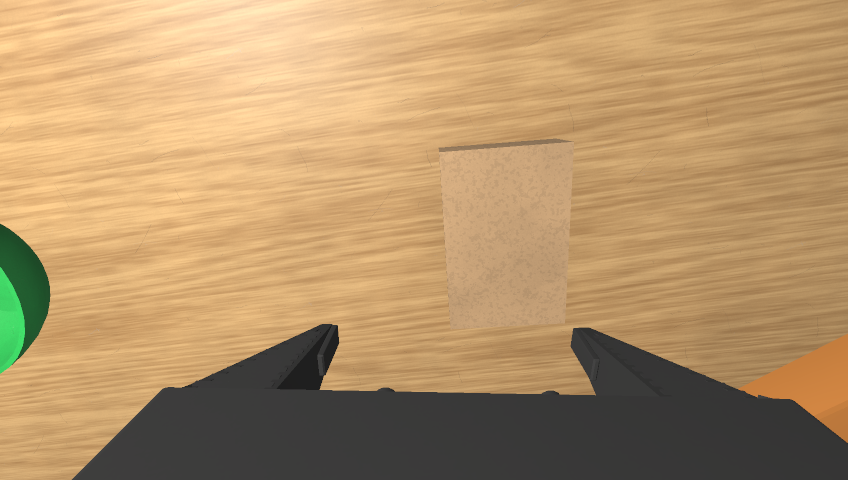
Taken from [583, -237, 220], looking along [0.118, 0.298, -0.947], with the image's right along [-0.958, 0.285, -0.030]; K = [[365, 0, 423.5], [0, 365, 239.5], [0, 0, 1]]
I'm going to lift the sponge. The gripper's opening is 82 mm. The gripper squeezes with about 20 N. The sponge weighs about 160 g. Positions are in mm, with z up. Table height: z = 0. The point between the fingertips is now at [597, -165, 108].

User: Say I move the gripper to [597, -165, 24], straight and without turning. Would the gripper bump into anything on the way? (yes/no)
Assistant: yes
